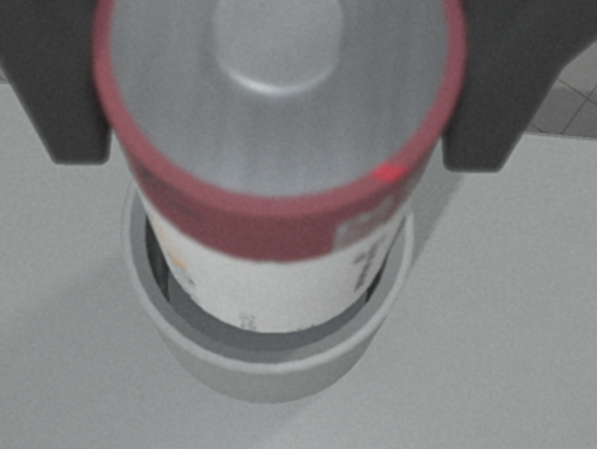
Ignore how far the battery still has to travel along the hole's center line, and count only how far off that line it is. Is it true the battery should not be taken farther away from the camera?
Yes
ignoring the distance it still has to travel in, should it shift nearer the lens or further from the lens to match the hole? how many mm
nearer the lens, 1 mm
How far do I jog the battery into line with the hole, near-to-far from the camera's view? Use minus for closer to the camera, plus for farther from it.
-1 mm
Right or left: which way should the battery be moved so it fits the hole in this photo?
left
